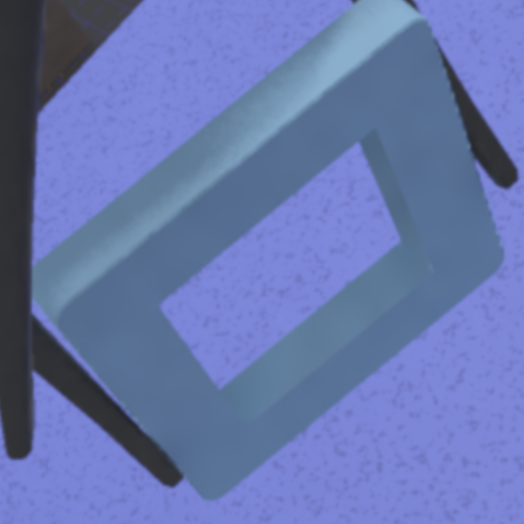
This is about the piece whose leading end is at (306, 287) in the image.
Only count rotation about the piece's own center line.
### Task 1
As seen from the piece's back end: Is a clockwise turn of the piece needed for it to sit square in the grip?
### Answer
yes
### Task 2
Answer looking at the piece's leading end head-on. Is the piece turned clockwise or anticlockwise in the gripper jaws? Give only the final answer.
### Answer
clockwise
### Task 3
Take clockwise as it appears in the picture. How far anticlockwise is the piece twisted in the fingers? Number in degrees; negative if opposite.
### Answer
-4
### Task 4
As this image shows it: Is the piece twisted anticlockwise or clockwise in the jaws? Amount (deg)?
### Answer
clockwise, 4 deg
